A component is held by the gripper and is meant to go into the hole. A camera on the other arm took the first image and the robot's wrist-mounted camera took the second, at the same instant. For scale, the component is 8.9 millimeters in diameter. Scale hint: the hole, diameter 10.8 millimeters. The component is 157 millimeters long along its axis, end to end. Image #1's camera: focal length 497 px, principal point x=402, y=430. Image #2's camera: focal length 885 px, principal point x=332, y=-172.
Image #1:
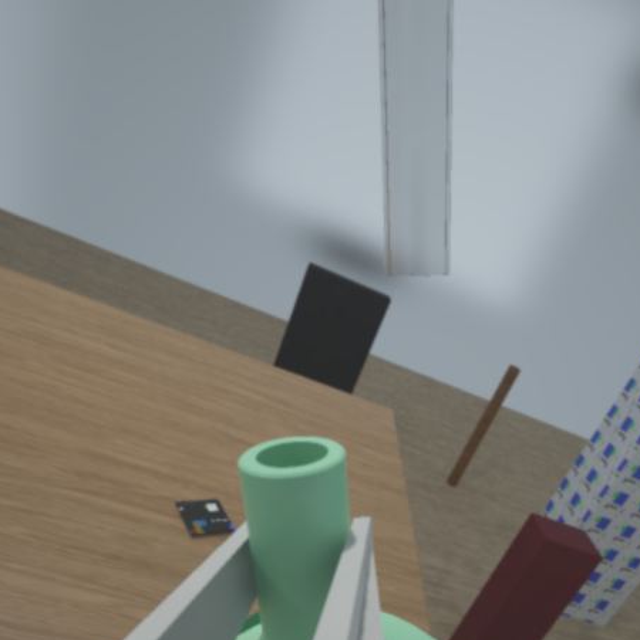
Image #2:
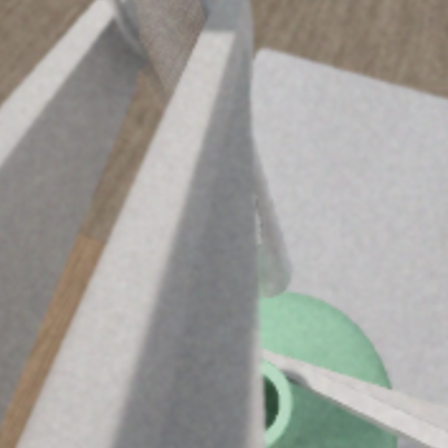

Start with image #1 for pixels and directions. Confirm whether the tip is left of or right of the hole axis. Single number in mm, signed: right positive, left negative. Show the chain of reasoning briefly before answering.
Tip at x=417, y=274, hole at x=292, y=453
Gap along the axis ≈ 25.1 mm
Pushed straight in, it lands at x=419, y=444
Its miss has a component of 127.3 px right
Scale that way ≈ 6.59 px/mm
Offset = 127.3 / 6.59 = 19.3 mm
Answer: 19.3
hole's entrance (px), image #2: x=252, y=404
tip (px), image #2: x=269, y=271
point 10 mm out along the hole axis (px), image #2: x=247, y=398
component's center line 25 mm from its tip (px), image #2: x=255, y=237
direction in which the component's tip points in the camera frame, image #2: [0.03, 0.62, 0.78]
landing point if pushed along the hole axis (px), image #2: x=280, y=297
